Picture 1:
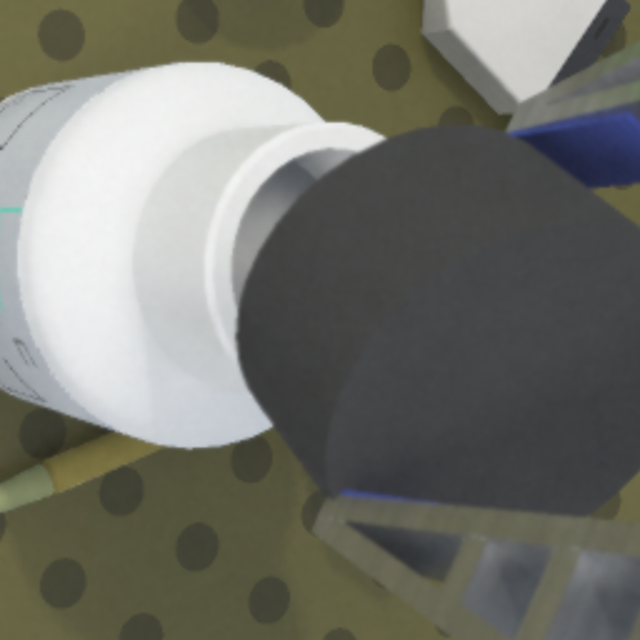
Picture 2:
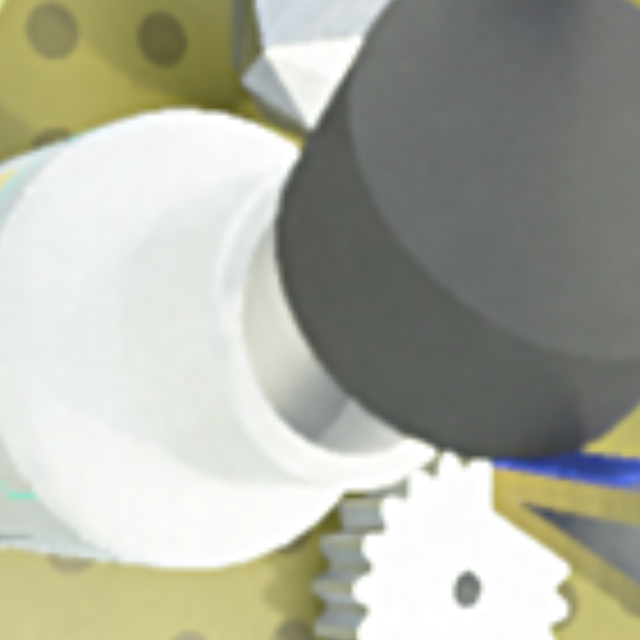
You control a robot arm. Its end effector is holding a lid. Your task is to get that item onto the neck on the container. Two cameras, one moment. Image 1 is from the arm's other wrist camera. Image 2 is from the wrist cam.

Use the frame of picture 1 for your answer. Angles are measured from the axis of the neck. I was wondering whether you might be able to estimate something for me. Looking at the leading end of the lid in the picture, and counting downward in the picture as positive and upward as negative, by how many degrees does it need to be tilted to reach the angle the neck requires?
+27°
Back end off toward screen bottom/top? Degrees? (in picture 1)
Toward screen bottom, 27°
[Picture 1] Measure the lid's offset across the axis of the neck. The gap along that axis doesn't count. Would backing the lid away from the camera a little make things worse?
No
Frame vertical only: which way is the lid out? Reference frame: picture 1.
Toward the bottom
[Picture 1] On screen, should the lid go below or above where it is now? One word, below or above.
above
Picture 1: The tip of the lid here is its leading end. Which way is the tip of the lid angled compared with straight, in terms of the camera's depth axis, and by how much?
Away from the camera, 2°
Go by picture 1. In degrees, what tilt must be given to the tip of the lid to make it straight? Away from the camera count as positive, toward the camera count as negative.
-2°
